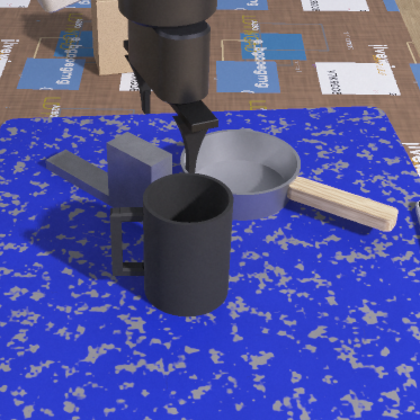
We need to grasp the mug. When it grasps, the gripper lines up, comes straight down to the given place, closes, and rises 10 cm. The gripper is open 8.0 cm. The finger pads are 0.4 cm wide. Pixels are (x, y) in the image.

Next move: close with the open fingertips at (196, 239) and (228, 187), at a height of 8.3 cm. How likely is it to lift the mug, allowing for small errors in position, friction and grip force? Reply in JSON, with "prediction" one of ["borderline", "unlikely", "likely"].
{"prediction": "unlikely"}
